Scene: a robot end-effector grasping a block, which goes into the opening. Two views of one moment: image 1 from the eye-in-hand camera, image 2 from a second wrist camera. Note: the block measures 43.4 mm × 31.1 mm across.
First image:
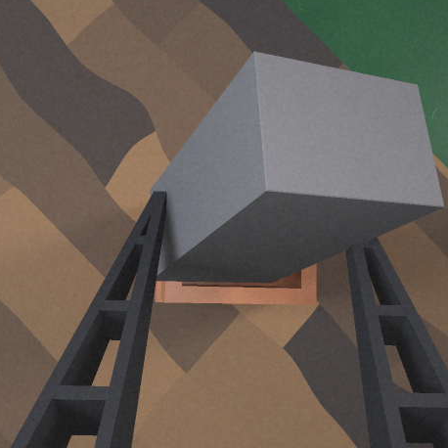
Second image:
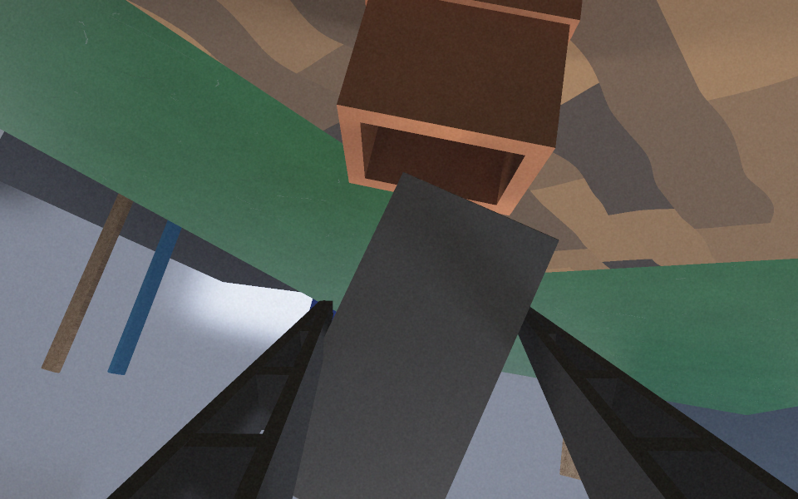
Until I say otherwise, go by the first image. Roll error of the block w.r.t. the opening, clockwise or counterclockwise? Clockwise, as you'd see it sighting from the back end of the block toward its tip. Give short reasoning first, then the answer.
Across its tip, its midline runs from (209, 194) to (213, 282)
Matched to the opening, that would run from (210, 194) to (212, 282)
So it's rolled about 2° counterclockwise
So: Counterclockwise

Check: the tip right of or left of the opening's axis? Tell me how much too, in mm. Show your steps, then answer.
Tip at (211, 237), opening at (243, 242)
Gap along the axis ≈ 12.6 mm
Pushed straight in, it lands at (207, 239)
Its miss has a component of 36.6 px left
Scale that way ≈ 2.67 px/mm
Offset = 36.6 / 2.67 = 13.7 mm
So: 13.7 mm left

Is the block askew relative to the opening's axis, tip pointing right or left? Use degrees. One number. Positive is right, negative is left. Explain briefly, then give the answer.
Tip at (211, 237)
50 mm back along its center line: (277, 187)
If it were straight, that would be at (235, 224)
The difference has a component of 43.2 px right
At about 3.73 px/mm, that's 43.2 / 3.73 = 11.6 mm
Its back end leans asin(11.6 / 50) = 13° that way, so its tip points left
So: -13

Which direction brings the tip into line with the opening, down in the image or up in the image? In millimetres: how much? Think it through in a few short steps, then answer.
Tip at (211, 237), opening at (243, 242)
Gap along the axis ≈ 12.6 mm
Pushed straight in, it lands at (207, 239)
Its miss has a component of 3.2 px up in the image
Scale that way ≈ 2.72 px/mm
Offset = 3.2 / 2.72 = 1.2 mm
So: 1.2 mm down

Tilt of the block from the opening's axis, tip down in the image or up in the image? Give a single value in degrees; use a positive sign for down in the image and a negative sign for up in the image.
12
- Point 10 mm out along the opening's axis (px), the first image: (248, 241)
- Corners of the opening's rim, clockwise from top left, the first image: (185, 197), (301, 202), (301, 288), (181, 286)
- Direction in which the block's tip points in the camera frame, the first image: [-0.40, 0.38, 0.84]
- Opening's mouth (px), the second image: (435, 168)
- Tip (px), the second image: (473, 216)
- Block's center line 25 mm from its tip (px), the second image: (437, 295)
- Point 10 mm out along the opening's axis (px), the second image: (429, 198)
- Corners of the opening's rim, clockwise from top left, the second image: (360, 122), (525, 155), (496, 205), (364, 178)
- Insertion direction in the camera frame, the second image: [0.21, -0.93, 0.31]
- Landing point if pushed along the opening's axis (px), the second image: (480, 178)
